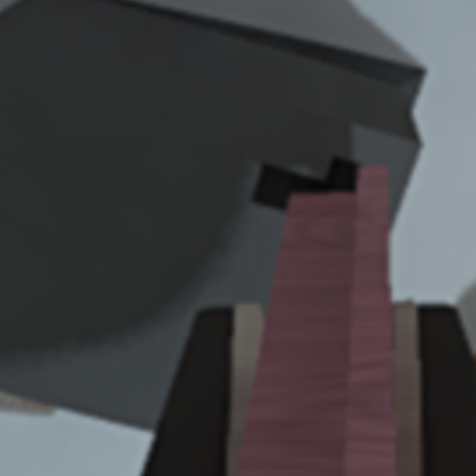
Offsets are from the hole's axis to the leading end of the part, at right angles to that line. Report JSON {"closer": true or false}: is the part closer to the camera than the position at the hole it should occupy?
{"closer": true}
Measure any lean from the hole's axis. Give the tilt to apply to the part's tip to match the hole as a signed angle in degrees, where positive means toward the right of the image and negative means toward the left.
-4°
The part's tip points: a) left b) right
b
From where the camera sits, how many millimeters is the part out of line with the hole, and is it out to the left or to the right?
5 mm, to the right
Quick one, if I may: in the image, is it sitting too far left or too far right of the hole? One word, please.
right
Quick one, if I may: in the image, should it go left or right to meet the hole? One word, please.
left
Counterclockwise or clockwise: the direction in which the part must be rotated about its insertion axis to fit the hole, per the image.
clockwise
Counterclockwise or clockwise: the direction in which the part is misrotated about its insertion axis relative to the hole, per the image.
counterclockwise
